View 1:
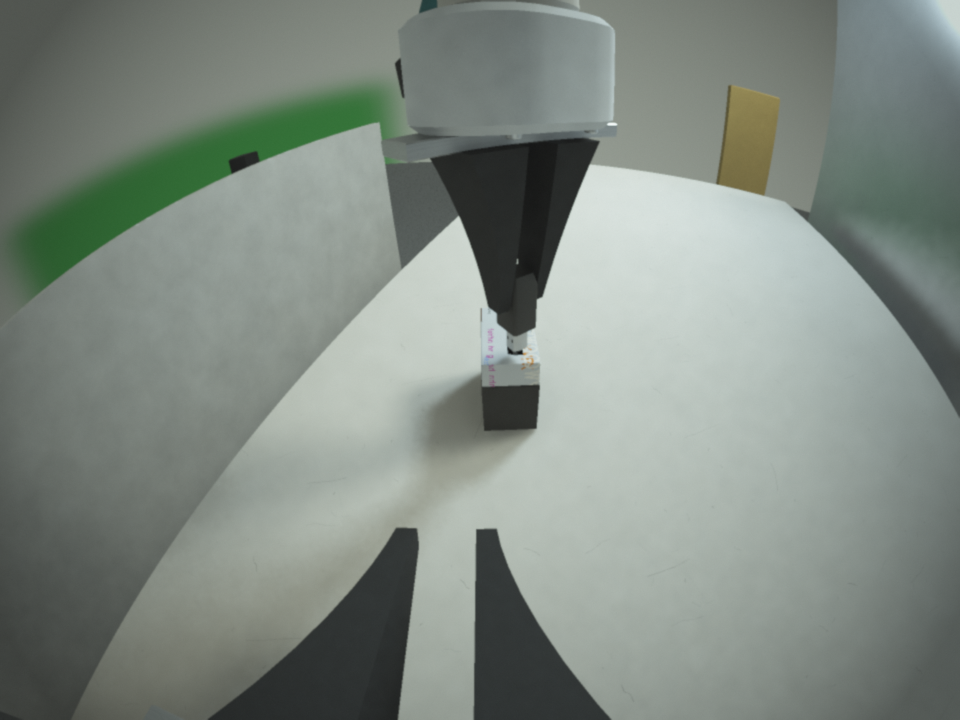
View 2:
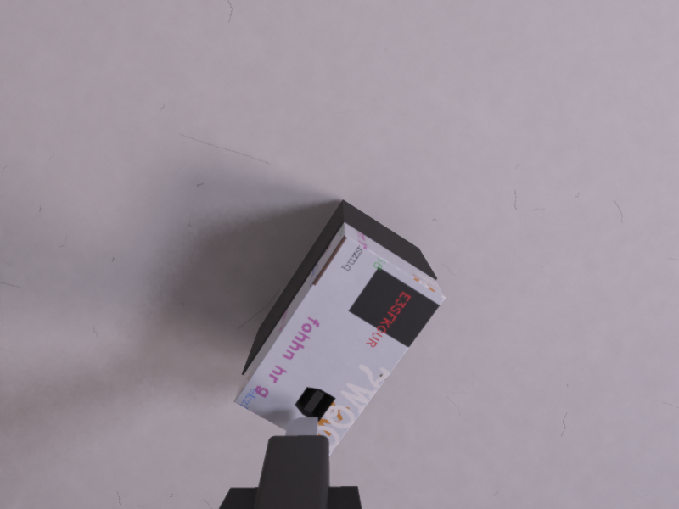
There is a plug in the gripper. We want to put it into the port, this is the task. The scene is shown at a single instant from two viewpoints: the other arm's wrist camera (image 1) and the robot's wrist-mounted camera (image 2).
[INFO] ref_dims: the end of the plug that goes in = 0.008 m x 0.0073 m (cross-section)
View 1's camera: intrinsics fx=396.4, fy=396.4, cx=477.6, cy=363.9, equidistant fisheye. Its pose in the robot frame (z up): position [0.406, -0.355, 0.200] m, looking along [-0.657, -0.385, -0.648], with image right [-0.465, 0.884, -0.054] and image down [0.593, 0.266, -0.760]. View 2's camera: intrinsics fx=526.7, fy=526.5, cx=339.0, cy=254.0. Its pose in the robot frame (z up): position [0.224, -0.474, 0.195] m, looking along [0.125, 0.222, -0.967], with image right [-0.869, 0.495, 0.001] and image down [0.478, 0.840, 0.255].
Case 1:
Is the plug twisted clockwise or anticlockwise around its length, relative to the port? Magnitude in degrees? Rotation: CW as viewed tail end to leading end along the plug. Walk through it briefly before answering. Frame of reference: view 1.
Across its leading end, its midline runs from (510, 349) to (522, 343)
Matched to the port, that would run from (508, 346) to (523, 345)
So it's rolled about 33° anticlockwise
Final answer: anticlockwise, 33°
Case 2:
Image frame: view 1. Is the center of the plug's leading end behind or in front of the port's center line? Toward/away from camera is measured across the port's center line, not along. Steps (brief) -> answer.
View 1: leading end at (516, 346), port at (514, 349)
View 2: leading end at (303, 431), port at (313, 403)
Let g be the gap along the axis, d the offset away from view 1's camera, and s the offset to the right in view 1
s ≈ 0.6 mm
In view 1 it looks 1.8 mm out along the axis: 0.78 g + 0.62 d = 1.8
In view 2 it looks 6.7 mm out along the axis: 0.51 g - 0.73 d + 0.45 s = 6.7
Solving: g = 6.0 mm, d = -4.6 mm
Final answer: in front
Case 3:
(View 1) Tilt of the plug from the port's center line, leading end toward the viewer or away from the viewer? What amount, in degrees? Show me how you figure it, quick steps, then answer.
Leading end at (516, 346)
30 mm back along its center line: (516, 291)
If it were straight, that would be at (516, 291)
The difference has a component of 0.0 px away from the viewer
At about 1.15 px/mm, that's 0.0 / 1.15 = 0.0 mm
Its tail end leans asin(0.0 / 30) = 0° that way
Final answer: 0°
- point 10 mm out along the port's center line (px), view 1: (515, 333)
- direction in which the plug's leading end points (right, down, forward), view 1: [0.05, 0.76, 0.65]
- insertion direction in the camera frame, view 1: [0.05, 0.76, 0.65]
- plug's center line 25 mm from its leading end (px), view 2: (294, 505)
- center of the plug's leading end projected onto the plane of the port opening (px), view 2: (304, 417)
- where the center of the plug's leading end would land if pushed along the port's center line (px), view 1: (516, 355)
